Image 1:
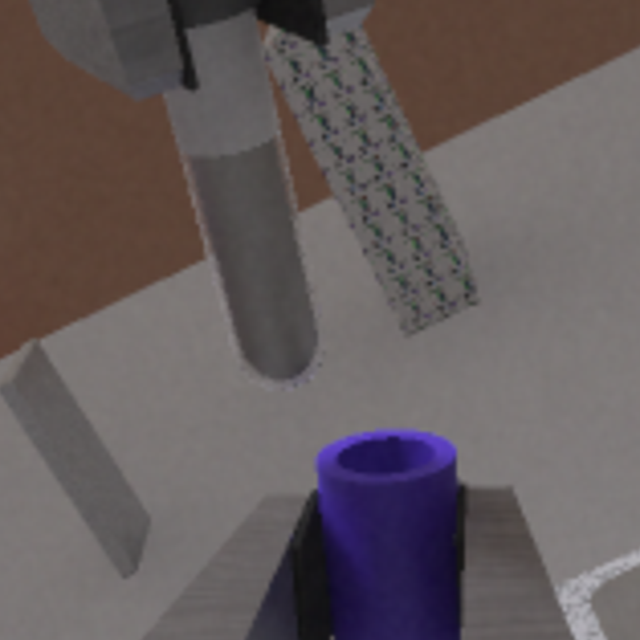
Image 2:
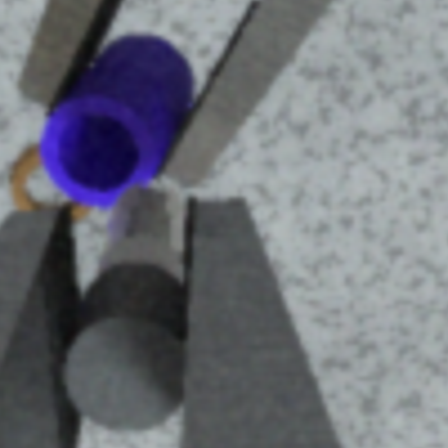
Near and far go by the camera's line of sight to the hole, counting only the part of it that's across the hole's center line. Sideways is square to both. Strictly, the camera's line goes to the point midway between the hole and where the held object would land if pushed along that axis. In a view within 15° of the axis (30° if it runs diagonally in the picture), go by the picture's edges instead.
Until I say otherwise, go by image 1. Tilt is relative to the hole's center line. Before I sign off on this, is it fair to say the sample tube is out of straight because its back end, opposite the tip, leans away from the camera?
No
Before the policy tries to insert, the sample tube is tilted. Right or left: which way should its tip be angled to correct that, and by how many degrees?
Left, 6 degrees
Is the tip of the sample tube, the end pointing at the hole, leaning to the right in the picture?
Yes
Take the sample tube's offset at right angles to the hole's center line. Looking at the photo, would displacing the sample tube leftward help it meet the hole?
No
